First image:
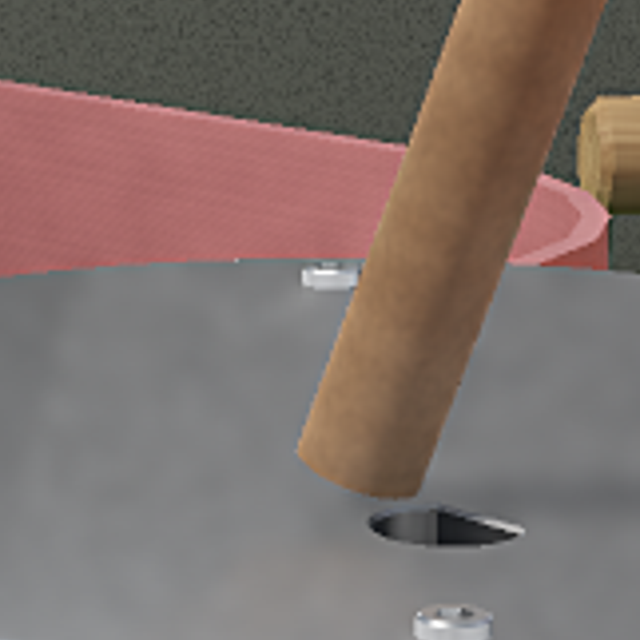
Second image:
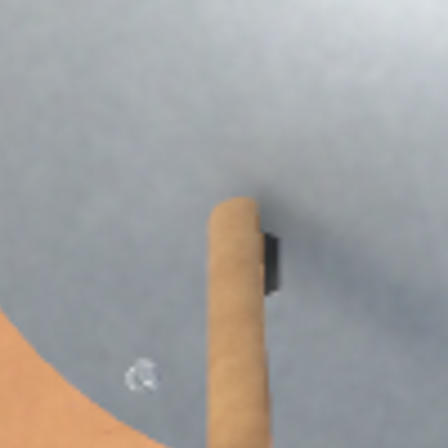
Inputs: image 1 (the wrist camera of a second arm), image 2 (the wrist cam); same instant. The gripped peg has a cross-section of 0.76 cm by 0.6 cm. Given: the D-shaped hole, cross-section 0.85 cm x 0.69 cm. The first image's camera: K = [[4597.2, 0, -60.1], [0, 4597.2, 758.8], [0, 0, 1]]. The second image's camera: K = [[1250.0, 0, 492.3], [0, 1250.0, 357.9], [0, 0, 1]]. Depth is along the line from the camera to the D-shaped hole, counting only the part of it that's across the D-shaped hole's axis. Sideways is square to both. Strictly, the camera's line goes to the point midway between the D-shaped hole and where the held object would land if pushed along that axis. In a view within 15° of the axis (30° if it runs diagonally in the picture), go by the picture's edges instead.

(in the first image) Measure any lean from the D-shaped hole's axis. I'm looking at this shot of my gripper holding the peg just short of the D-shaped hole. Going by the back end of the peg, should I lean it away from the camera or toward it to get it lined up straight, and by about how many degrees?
Away from the camera, 6°
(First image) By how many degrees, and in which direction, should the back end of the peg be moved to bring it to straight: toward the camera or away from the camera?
6°, away from the camera
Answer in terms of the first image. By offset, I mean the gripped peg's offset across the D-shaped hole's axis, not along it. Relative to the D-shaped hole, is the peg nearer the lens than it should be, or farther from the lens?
Farther
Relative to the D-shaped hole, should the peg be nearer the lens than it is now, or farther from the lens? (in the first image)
Nearer
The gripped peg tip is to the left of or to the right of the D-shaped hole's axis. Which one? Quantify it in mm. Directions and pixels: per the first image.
5.2 mm left
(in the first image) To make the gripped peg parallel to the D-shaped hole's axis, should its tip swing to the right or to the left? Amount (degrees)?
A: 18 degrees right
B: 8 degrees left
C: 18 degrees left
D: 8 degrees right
A
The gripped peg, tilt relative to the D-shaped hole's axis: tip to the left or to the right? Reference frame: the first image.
Left
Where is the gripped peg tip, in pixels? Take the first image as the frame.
[358, 468]
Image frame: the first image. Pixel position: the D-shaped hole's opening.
[446, 524]
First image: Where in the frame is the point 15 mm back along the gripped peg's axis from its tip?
[445, 237]
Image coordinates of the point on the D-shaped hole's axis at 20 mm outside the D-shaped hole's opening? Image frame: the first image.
[458, 183]
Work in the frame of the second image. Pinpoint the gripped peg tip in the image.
[241, 223]
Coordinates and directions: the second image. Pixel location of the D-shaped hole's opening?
[256, 264]
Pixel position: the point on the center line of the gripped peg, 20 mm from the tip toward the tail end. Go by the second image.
[244, 332]
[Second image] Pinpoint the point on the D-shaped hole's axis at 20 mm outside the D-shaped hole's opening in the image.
[230, 331]
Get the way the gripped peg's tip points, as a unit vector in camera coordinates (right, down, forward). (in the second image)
[-0.17, -0.67, 0.73]
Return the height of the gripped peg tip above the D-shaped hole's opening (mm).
2.3
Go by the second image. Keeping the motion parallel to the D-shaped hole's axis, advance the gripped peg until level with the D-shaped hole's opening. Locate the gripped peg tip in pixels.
[244, 217]
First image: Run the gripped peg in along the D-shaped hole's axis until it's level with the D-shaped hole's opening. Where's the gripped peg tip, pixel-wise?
[357, 506]
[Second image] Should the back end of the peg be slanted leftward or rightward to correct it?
It should be slanted leftward.
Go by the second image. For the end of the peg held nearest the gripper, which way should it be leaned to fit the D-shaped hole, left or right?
left
